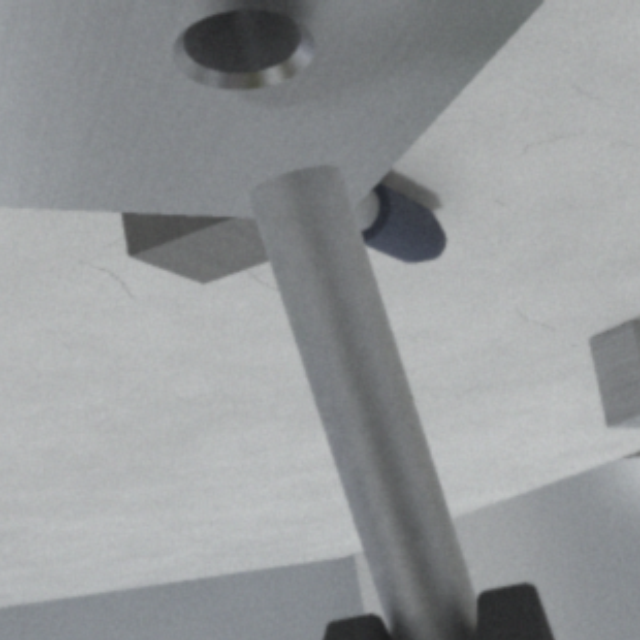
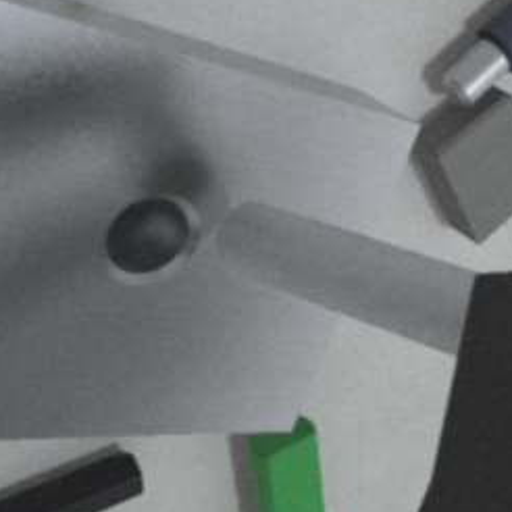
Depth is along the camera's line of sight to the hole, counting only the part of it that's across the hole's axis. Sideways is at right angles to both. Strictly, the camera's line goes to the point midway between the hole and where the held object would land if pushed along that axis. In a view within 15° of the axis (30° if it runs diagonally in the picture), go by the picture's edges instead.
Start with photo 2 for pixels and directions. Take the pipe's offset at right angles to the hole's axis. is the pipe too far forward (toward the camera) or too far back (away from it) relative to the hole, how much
too far back, 3.6 mm
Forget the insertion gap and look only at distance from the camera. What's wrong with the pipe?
Too far from the camera.
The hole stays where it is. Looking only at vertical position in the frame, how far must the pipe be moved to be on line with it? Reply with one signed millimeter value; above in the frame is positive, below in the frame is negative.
-9.4 mm
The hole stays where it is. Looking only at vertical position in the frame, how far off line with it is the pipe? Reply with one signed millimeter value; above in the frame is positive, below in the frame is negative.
+9.4 mm
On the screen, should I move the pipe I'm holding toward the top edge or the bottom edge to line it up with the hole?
bottom
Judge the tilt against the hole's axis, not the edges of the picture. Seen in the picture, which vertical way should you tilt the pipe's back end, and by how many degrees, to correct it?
Down, 13°
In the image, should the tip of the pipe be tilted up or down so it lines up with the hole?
up
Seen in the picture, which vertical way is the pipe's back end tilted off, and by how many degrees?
Up, 13°
